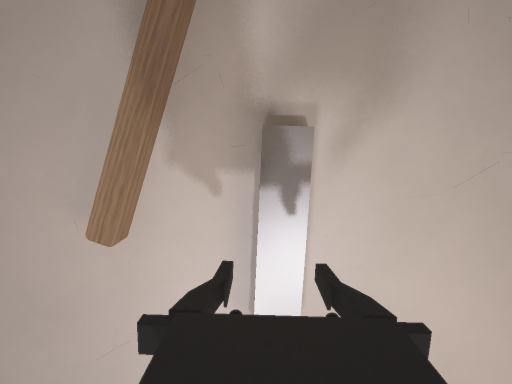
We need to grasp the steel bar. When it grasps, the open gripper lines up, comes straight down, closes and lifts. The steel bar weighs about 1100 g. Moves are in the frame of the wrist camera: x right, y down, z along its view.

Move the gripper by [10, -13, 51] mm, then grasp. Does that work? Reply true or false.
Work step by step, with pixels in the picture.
Open fingertips: [252, 233] and [313, 235]
Their height above the table: 23 mm
Way in: clear.
Between the pads: nothing. They close 2 mm short of it.
Answer: false

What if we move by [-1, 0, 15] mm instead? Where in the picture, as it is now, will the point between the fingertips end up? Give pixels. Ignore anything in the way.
[271, 263]

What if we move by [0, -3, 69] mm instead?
[268, 242]
